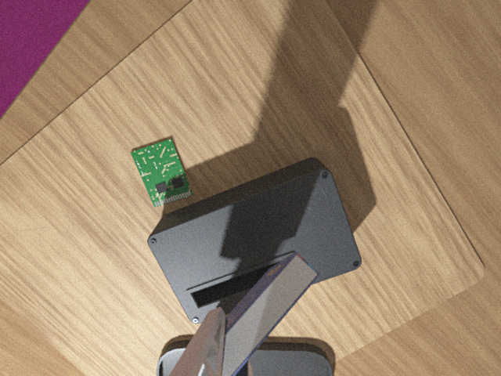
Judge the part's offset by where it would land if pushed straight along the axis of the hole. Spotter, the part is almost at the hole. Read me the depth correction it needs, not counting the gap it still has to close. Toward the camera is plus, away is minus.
+4 mm

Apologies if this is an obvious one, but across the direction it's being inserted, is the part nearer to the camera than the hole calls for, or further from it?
further

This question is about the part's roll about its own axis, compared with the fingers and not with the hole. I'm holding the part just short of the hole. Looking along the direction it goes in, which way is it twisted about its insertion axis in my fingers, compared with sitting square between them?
Counterclockwise

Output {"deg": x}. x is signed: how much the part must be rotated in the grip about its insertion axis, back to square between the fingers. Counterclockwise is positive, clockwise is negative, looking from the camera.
{"deg": -20}

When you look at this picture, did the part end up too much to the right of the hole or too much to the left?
left

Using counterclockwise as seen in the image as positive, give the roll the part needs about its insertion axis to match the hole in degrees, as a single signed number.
-24

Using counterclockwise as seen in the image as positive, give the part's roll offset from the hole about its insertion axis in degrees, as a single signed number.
24

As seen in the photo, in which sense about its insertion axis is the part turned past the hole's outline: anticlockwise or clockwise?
anticlockwise

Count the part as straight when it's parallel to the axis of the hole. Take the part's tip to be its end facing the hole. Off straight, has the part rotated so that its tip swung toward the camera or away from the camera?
Away from the camera
